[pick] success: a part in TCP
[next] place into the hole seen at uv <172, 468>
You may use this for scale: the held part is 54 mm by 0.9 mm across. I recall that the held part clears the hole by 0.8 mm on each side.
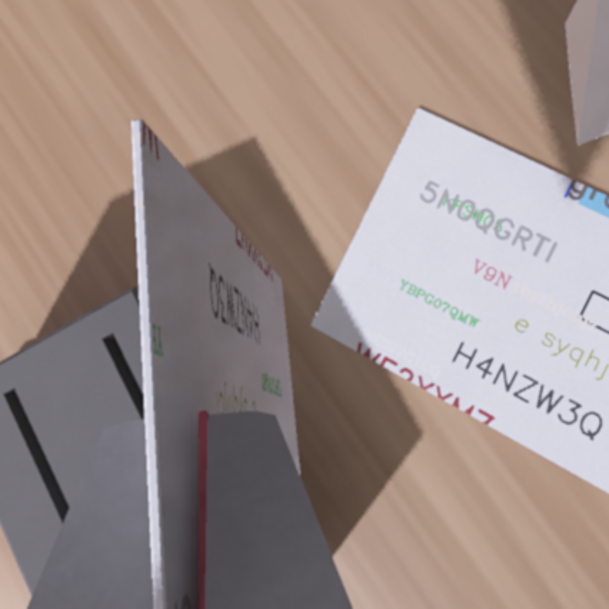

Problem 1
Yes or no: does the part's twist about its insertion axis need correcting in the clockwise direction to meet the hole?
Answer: No

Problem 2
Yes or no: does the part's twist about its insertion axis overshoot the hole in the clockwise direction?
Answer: Yes

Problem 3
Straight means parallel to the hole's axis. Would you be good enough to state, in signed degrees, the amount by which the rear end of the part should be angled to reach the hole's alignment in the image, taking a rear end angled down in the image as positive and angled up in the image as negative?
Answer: +7°

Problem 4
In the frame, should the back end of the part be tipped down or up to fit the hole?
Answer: down

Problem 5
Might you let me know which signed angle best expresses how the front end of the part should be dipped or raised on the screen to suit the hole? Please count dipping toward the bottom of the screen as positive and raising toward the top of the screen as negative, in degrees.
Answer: -7°

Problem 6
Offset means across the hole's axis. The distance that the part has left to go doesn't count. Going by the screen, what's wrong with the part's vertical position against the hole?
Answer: It's high

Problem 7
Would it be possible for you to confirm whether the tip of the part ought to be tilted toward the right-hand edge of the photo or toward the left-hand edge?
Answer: It ought to be tilted toward the left-hand edge.

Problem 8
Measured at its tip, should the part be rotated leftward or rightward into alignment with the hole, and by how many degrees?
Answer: Leftward, 5°

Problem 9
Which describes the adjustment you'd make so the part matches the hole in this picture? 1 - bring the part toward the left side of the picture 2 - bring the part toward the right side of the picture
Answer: 1

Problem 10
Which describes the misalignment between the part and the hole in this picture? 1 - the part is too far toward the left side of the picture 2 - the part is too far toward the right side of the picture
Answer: 2
